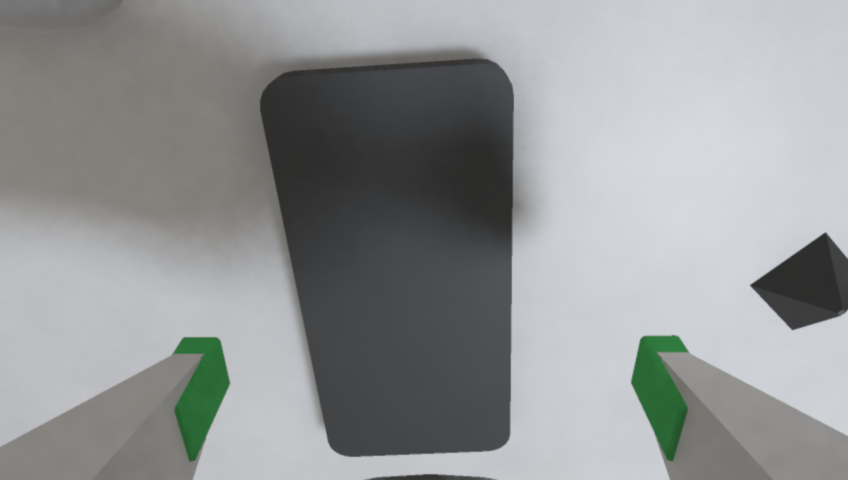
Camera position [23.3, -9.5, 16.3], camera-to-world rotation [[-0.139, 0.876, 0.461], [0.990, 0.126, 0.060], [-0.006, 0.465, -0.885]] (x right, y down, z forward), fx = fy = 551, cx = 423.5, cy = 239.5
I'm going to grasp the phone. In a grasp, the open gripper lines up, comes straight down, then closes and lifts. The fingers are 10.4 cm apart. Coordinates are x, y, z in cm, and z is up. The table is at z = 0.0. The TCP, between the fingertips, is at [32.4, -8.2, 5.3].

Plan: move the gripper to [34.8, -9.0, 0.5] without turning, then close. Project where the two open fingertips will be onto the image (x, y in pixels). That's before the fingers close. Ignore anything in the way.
[248, 320] and [544, 319]

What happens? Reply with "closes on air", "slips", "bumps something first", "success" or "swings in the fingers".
success

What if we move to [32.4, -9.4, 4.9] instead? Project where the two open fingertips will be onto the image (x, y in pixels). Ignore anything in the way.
[185, 346] and [584, 344]

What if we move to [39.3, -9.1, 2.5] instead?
[231, 456] and [522, 455]
